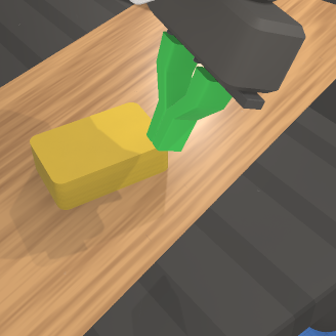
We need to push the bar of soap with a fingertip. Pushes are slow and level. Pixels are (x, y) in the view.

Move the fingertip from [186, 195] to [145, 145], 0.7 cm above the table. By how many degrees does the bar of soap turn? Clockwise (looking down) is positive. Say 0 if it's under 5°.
-30
